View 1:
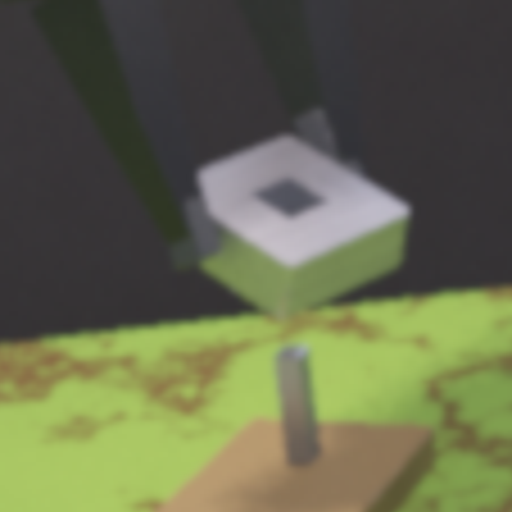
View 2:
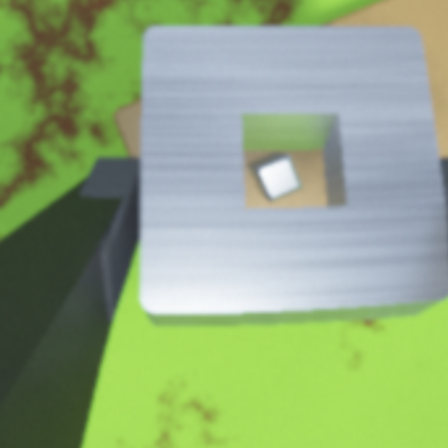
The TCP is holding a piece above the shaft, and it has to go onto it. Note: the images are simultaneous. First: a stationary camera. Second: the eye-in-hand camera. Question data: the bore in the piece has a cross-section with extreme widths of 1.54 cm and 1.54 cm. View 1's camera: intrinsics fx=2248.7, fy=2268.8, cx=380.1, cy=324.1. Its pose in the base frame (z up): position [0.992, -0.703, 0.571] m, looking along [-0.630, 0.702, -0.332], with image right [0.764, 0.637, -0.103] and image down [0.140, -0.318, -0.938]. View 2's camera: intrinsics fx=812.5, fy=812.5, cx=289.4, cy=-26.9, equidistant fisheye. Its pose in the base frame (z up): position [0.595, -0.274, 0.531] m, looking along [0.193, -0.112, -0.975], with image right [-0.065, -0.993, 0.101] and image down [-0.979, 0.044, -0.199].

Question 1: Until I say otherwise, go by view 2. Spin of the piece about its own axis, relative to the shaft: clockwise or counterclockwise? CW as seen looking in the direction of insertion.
Clockwise
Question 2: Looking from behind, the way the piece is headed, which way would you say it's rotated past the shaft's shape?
Clockwise.
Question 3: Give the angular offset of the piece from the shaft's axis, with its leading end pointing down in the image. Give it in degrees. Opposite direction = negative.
+20.6
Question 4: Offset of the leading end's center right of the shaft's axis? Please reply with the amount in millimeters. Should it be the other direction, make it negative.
-2.0
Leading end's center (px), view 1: (281, 252)
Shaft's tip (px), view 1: (290, 349)
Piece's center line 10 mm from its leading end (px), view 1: (286, 221)
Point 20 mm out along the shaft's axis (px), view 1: (282, 280)
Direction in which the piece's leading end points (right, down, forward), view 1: [-0.14, 0.82, 0.56]
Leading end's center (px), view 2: (281, 191)
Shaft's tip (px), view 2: (279, 178)
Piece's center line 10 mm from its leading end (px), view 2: (288, 174)
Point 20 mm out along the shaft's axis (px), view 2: (289, 184)
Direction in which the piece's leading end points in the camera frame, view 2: [-0.11, 0.53, 0.84]
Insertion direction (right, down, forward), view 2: [-0.10, 0.20, 0.97]
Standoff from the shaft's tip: 27.2 mm
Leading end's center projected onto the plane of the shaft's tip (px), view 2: (269, 183)
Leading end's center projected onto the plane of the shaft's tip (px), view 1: (293, 346)
